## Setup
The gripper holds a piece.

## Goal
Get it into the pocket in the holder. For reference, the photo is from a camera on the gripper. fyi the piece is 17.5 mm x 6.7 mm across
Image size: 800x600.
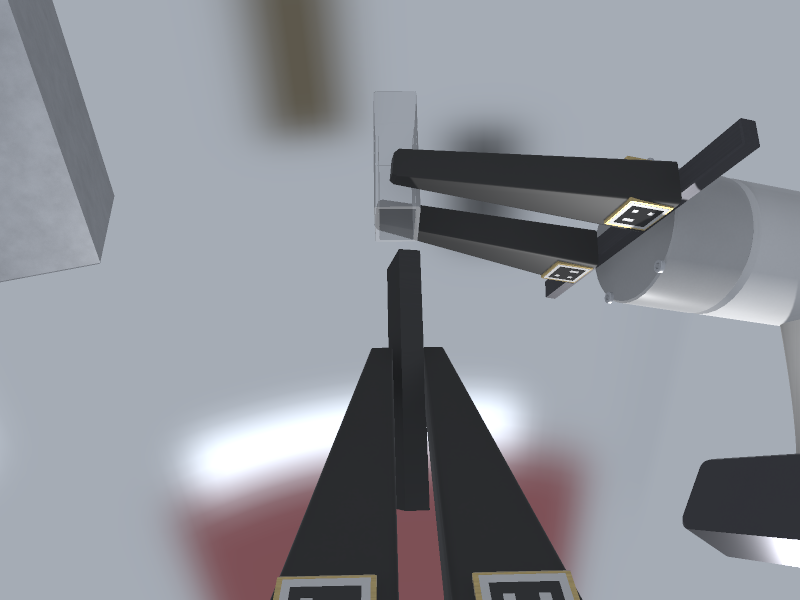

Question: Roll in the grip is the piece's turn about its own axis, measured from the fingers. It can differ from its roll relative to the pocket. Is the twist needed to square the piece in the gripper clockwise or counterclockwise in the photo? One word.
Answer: counterclockwise
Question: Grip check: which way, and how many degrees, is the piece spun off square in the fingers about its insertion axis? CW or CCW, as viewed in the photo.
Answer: CW 12°
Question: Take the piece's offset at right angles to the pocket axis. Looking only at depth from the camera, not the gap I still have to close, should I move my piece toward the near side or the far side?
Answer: Toward the far side.
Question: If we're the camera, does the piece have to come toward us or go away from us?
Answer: away from us
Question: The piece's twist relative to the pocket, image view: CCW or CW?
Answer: CW
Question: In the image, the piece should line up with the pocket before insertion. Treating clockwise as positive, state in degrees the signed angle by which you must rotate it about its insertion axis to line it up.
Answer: -12°
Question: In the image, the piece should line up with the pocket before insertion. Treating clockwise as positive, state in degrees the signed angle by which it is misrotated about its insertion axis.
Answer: +12°
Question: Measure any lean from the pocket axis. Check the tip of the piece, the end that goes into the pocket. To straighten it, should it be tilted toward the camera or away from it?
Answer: Away from it
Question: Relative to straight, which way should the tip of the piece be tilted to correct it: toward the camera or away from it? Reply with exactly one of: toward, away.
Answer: away
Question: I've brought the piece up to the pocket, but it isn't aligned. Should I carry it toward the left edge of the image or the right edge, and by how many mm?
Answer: The left edge, 1.8 mm
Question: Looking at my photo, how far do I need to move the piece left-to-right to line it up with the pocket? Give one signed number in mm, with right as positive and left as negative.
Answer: -1.8 mm
